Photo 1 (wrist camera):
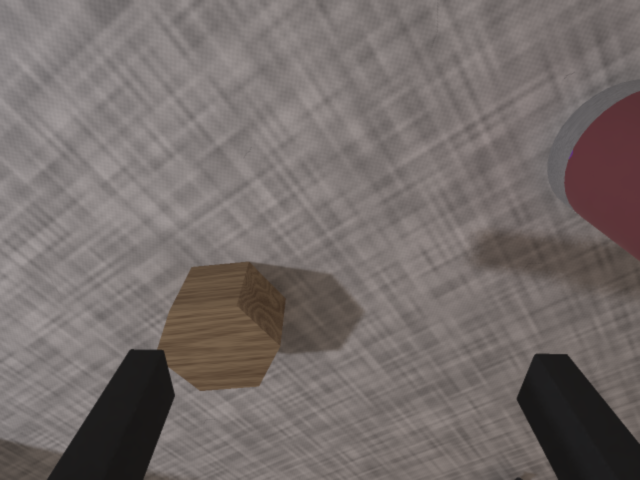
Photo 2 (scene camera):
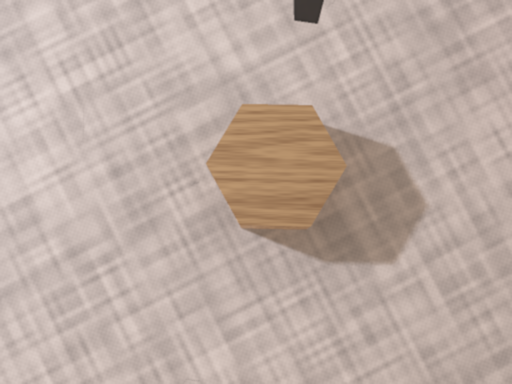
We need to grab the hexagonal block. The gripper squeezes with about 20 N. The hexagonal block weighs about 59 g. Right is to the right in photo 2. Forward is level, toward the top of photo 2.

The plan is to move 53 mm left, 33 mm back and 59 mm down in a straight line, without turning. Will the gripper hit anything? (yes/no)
no
